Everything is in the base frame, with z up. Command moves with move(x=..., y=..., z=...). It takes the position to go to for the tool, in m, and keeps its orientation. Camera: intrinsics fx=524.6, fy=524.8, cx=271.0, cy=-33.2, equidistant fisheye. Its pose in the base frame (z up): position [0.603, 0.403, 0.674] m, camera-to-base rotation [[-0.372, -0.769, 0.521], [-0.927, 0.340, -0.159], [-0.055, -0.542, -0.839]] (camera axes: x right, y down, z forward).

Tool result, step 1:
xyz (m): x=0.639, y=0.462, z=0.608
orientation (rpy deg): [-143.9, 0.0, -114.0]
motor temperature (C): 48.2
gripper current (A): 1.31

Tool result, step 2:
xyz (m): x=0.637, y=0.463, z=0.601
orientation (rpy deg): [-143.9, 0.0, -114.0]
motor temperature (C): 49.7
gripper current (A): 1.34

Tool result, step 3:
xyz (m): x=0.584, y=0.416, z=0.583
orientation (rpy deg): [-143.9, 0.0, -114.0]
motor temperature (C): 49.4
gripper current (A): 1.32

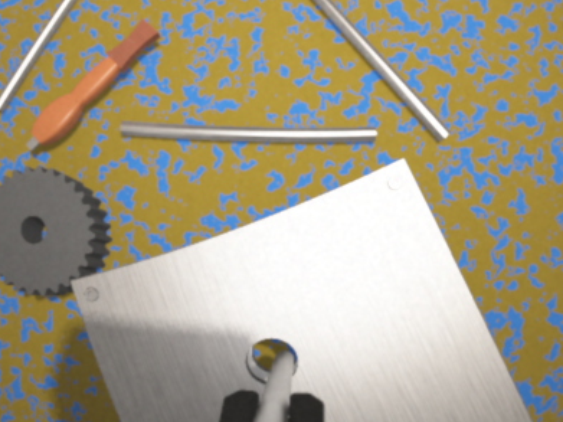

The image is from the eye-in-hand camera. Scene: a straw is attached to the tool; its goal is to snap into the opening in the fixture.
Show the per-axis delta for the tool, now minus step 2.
x=-0.053, y=-0.047, z=-0.018
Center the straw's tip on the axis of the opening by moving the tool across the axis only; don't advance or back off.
move(x=0.585, y=0.419, z=0.583)
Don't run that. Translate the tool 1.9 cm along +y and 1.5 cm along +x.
move(x=0.599, y=0.435, z=0.583)
